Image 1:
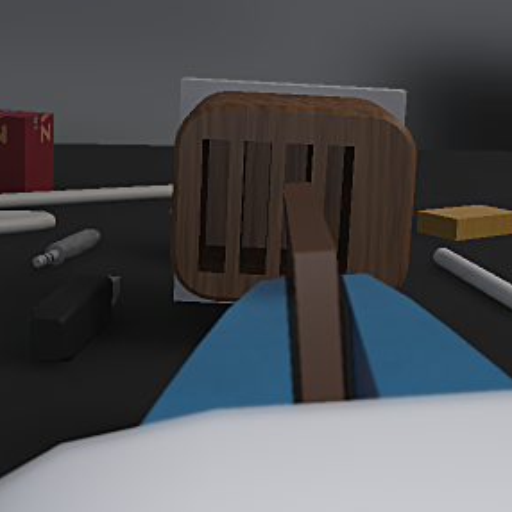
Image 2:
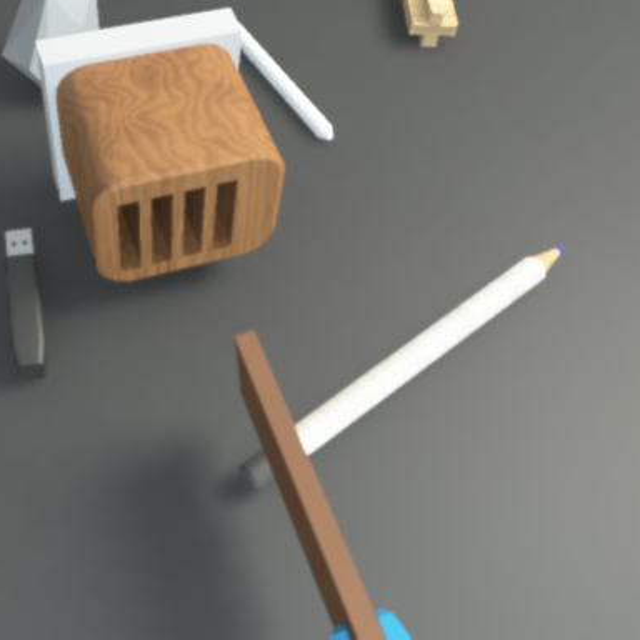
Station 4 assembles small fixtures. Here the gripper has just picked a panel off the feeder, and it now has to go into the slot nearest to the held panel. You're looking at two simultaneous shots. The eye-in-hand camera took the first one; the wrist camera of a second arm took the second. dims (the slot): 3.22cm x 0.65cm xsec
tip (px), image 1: (301, 260)
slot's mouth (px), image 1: (296, 210)
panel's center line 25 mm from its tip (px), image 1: (305, 284)
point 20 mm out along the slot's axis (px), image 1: (298, 225)
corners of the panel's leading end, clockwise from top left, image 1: (282, 183), (310, 181), (319, 336), (292, 337)
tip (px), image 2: (246, 362)
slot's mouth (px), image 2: (193, 223)
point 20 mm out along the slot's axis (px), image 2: (214, 276)
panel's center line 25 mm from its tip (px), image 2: (279, 443)
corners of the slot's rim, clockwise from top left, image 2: (184, 191), (206, 186), (201, 252), (181, 257)
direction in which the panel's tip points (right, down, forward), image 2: [-0.33, -0.74, 0.58]
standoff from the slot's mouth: 48.1 mm
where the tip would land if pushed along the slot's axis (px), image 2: (193, 227)
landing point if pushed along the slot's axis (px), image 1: (295, 219)
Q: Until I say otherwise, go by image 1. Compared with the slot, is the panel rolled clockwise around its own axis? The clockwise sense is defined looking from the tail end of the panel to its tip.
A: no
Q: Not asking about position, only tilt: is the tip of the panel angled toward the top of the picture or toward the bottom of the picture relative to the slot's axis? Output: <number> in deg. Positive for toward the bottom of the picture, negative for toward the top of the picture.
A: 2
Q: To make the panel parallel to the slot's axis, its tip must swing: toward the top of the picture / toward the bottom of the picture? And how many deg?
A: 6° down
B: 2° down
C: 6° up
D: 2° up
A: D
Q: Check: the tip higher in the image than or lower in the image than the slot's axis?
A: lower
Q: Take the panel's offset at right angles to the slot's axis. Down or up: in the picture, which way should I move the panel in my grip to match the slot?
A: up
